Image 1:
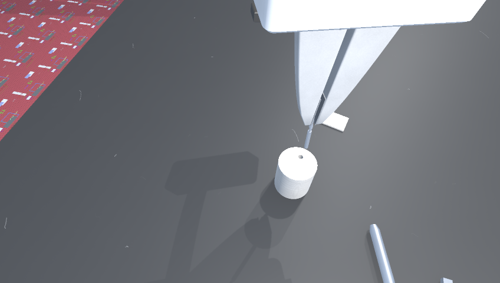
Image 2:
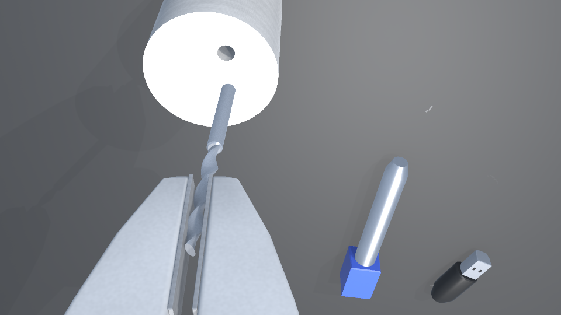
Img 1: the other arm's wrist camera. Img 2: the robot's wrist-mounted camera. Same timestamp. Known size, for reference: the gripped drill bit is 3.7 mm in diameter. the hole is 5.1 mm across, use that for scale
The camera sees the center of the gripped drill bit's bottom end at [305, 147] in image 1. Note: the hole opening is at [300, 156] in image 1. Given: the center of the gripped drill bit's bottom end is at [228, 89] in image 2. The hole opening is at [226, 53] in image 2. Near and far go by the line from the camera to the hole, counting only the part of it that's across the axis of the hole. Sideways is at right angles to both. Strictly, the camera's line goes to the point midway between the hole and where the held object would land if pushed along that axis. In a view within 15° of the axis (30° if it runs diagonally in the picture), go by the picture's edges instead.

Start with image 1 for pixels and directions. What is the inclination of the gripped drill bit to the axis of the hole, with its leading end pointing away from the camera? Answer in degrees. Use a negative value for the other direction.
-1
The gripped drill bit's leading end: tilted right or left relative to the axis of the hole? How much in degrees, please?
right, 3°
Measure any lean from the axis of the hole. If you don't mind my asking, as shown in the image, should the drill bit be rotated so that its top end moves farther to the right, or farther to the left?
Its top end should move 3° farther to the right.
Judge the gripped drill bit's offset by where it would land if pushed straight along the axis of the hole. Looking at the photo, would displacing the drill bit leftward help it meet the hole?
Yes
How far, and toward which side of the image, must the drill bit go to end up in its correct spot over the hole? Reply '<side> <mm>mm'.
left 2.2mm
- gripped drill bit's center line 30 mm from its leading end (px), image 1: [310, 127]
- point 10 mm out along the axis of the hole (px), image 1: [302, 151]
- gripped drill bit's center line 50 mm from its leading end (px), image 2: [196, 223]
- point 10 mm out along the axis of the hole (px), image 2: [222, 72]
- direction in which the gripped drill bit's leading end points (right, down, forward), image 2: [0.06, -0.62, 0.78]
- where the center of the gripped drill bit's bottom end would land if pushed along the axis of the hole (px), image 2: [234, 54]
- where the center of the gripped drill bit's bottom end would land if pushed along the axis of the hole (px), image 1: [302, 156]
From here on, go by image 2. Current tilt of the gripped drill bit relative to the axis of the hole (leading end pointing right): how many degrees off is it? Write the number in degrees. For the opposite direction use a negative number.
2
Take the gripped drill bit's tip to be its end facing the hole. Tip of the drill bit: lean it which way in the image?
Left
